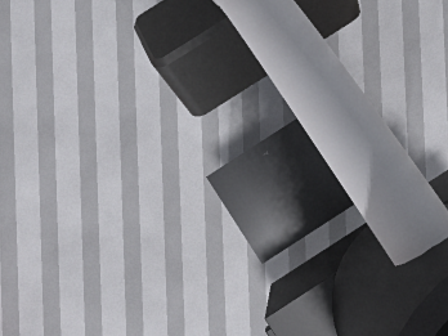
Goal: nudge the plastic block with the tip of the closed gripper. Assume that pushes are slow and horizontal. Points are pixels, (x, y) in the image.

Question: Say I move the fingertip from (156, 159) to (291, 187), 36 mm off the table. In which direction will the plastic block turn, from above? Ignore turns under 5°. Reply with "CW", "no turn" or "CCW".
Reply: CCW
